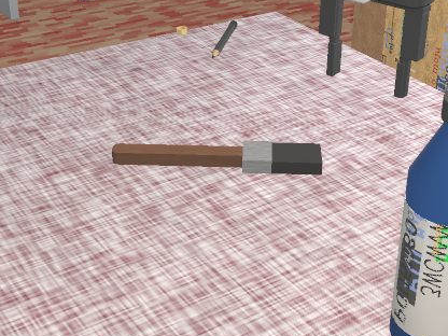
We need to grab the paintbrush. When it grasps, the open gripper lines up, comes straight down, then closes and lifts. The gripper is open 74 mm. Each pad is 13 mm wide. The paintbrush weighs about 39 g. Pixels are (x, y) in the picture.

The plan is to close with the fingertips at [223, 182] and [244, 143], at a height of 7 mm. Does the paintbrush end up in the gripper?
Yes
